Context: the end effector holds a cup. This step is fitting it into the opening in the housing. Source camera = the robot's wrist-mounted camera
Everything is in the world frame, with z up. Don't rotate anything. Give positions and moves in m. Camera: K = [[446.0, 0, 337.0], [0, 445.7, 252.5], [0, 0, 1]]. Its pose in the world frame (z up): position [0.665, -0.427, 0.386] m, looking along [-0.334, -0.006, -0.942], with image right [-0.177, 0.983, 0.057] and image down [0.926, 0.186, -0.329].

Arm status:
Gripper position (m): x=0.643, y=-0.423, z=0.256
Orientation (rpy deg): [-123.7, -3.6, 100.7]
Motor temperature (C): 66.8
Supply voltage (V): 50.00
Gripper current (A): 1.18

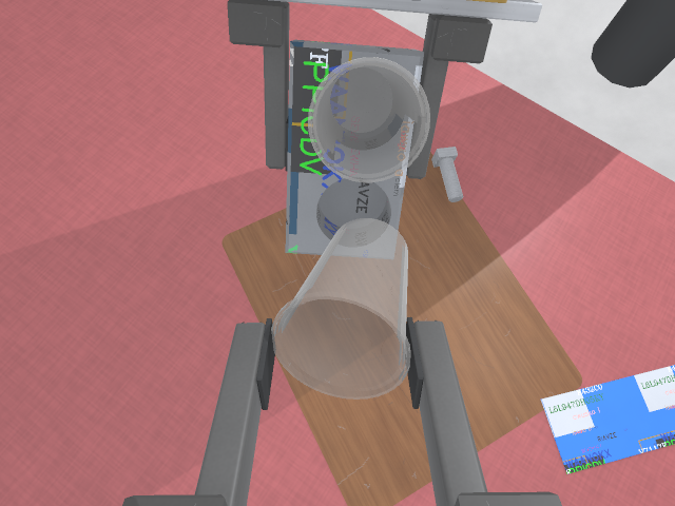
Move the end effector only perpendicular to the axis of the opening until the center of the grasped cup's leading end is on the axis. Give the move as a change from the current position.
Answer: x=-0.001, y=-0.005, z=0.001
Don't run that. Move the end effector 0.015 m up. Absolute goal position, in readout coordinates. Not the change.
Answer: x=0.643, y=-0.423, z=0.271
